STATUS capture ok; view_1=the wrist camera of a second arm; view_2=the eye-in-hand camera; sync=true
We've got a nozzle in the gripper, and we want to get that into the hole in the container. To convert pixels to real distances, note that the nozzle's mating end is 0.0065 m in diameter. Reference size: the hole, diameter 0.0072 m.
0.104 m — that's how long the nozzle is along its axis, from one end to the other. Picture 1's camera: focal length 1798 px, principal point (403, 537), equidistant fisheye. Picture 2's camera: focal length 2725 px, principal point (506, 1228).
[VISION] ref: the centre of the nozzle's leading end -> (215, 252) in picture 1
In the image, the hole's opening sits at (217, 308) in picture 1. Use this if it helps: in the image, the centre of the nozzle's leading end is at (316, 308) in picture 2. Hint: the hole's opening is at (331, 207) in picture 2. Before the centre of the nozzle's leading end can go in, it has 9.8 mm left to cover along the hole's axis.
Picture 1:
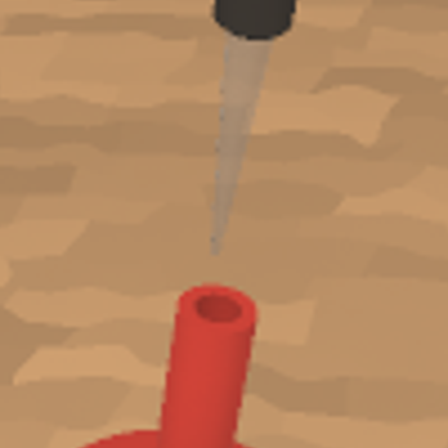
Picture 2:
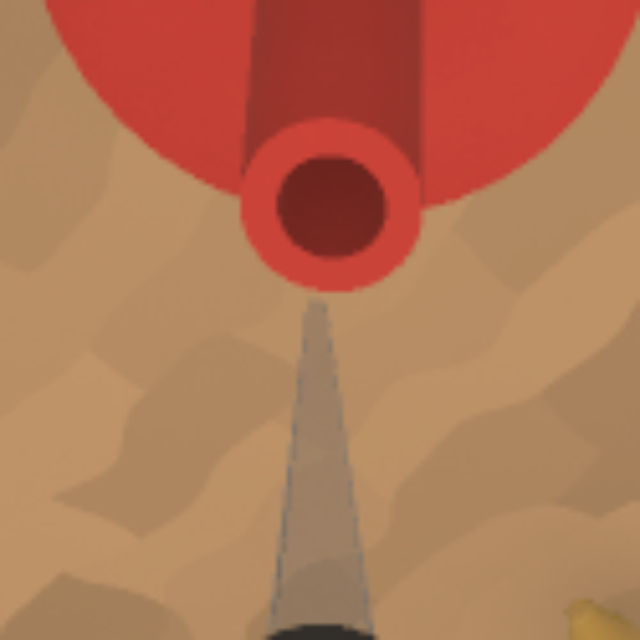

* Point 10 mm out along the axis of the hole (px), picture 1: (227, 253)
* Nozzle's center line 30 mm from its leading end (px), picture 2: (320, 601)
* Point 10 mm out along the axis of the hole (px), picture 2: (329, 287)
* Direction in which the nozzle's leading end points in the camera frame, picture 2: [-0.05, -0.77, 0.64]
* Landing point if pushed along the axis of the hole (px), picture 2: (319, 230)
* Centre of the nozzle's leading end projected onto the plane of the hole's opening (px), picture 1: (205, 307)

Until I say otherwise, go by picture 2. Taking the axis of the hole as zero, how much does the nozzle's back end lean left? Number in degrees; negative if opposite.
-1.6

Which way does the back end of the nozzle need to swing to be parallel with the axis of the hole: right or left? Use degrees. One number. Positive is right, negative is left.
-1.6

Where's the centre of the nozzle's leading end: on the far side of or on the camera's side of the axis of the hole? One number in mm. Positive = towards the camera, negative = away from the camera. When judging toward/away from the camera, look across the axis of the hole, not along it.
-2

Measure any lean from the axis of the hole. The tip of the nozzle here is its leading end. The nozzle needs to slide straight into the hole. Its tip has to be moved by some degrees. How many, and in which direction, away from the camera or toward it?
1.6 degrees, away from the camera.

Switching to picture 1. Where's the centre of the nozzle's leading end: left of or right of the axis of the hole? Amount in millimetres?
Left, 2 mm
